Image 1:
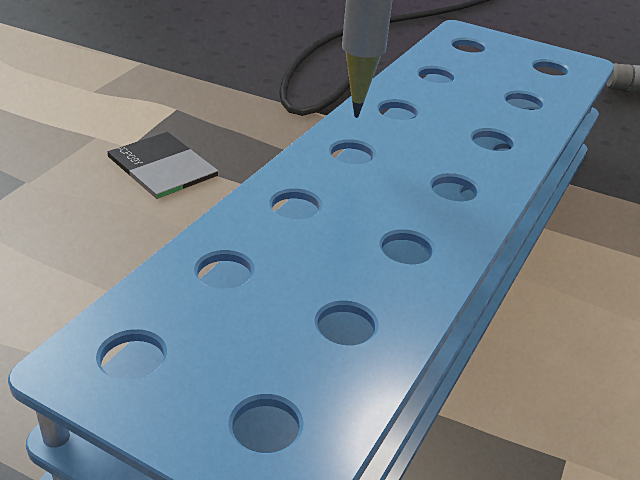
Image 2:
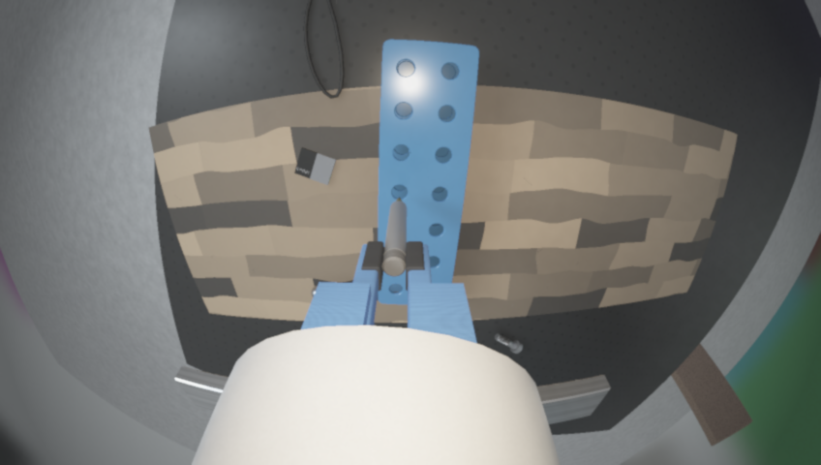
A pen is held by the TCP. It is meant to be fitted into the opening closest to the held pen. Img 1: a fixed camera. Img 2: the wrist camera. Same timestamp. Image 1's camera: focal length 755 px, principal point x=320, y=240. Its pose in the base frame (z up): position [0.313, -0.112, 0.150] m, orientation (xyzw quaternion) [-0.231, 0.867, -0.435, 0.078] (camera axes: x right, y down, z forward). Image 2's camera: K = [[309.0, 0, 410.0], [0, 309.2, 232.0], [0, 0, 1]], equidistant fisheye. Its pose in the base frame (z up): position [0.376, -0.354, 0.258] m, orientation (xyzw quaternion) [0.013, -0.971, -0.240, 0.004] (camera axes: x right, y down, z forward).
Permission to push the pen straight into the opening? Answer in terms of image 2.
Yes. It's lined up and straight, so guide it straight in.
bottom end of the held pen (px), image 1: x=356, y=116
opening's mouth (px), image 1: x=352, y=151
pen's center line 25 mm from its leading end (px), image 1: x=366, y=24
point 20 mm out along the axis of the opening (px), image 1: x=359, y=83
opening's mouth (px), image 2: x=399, y=192
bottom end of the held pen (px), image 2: x=399, y=197
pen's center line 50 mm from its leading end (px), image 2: x=396, y=230
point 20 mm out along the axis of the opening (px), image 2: x=398, y=202
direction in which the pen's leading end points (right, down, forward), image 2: [0.00, -0.47, 0.88]
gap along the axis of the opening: 10.5 mm
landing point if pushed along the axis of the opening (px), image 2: x=399, y=192
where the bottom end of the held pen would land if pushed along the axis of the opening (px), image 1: x=352, y=151
